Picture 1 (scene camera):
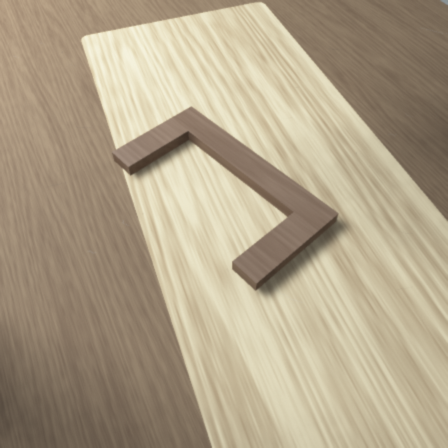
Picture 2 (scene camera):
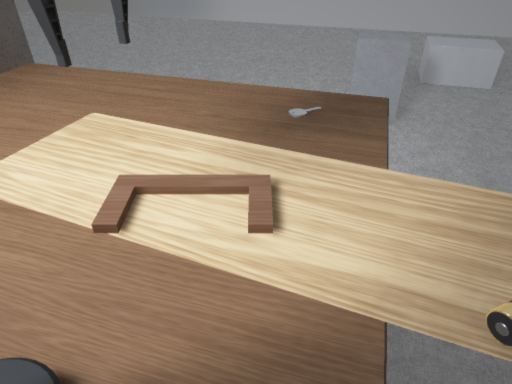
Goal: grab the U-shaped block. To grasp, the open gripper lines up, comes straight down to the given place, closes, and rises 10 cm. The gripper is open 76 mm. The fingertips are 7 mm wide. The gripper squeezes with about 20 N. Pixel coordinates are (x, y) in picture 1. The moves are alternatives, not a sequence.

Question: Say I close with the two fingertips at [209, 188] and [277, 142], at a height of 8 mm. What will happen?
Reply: It's held firmly, and lifts cleanly.

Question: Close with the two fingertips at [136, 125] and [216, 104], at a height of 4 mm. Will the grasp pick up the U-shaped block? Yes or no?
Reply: No

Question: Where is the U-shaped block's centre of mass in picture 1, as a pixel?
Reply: [230, 177]

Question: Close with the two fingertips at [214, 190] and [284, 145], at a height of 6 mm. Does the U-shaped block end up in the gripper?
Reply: Yes.

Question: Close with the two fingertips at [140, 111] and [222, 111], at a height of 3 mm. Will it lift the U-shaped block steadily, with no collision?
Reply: No

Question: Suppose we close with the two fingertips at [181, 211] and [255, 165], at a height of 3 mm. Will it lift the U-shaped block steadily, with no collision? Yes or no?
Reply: No
